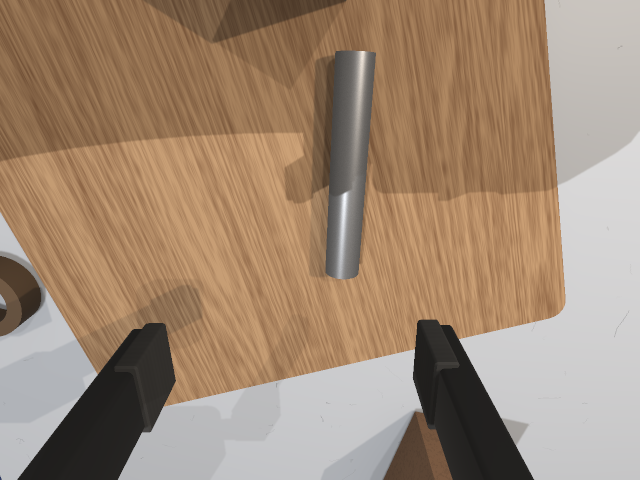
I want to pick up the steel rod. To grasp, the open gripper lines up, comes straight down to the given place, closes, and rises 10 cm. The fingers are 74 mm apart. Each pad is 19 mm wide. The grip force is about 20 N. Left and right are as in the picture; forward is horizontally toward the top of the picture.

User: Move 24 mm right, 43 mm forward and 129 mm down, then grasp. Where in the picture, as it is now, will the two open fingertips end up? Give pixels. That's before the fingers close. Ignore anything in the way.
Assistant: (282, 148) and (413, 145)

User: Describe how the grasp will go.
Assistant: It's held firmly, and lifts cleanly.

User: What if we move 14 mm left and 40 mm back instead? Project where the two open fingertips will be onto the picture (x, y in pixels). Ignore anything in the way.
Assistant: (145, 450) and (362, 448)

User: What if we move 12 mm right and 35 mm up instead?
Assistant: (169, 450) and (501, 447)

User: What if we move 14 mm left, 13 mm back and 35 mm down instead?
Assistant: (170, 324) and (356, 322)

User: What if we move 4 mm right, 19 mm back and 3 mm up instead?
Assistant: (188, 409) and (424, 406)
